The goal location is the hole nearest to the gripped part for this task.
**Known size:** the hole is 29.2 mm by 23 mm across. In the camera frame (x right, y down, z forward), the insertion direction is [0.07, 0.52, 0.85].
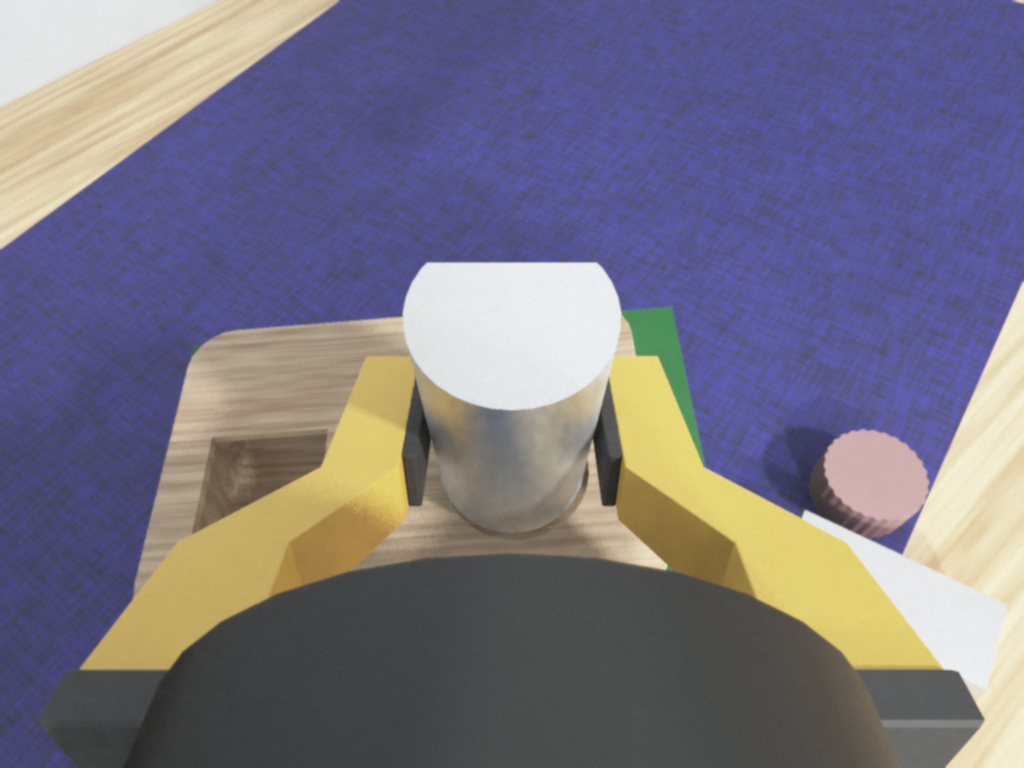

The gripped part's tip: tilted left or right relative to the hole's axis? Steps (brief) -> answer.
Tip at [512, 462]
50 mm back along its center line: [512, 323]
If it were straight, that would be at [485, 309]
The difference has a component of 23.8 px right
At about 7.29 px/mm, that's 23.8 / 7.29 = 3.3 mm
Its upper end leans asin(3.3 / 50) = 4° that way, so its tip points left
So: left
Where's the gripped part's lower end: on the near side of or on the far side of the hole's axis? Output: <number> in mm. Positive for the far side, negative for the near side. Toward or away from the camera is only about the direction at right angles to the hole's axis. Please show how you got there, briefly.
Tip at [512, 462], hole at [516, 469]
Gap along the axis ≈ 1.4 mm
Pushed straight in, it lands at [512, 465]
Its miss has a component of 5.1 px to the far side
Scale that way ≈ 4.53 px/mm
Offset = 5.1 / 4.53 = 1.1 mm
So: 1.1
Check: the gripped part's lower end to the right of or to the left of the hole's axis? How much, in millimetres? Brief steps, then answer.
Tip at [512, 462], hole at [516, 469]
Gap along the axis ≈ 1.4 mm
Pushed straight in, it lands at [512, 465]
Its miss has a component of 2.9 px left
Scale that way ≈ 4.95 px/mm
Offset = 2.9 / 4.95 = 0.6 mm
So: left, 0.6 mm
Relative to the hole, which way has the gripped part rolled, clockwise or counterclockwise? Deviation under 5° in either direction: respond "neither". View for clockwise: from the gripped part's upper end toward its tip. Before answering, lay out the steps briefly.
Across its tip, its midline runs from [440, 462] to [583, 462]
Matched to the hole, that would run from [440, 465] to [583, 459]
So it's rolled about 3° clockwise
So: neither
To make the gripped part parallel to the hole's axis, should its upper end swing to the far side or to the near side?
far side
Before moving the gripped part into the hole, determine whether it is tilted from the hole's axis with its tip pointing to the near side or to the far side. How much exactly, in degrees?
far side, 4°
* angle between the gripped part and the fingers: 66°
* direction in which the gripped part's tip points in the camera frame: [0.00, 0.48, 0.88]
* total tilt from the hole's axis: 5°
